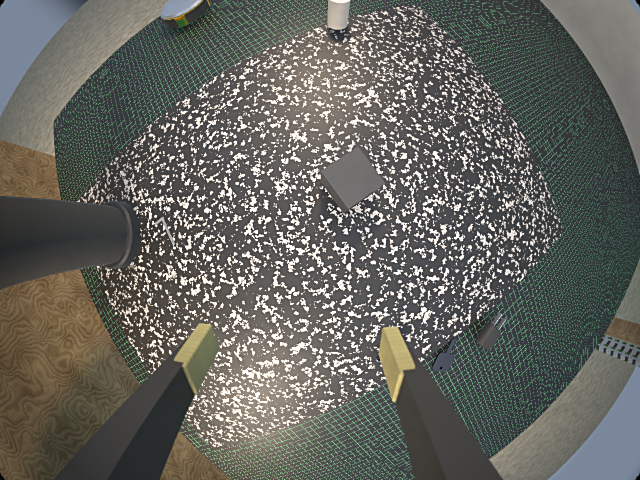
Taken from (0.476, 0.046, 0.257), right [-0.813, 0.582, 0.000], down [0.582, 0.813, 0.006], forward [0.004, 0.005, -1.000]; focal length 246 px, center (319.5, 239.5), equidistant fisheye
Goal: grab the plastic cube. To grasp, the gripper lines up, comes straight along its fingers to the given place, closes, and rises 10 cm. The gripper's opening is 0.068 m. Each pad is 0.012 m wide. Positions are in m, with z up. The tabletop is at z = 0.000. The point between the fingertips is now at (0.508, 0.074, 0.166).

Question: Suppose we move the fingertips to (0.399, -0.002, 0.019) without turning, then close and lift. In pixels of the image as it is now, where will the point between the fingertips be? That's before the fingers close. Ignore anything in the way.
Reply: (354, 155)

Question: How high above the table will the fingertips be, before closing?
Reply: 0.019 m

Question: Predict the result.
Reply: It slips out as the fingers close.
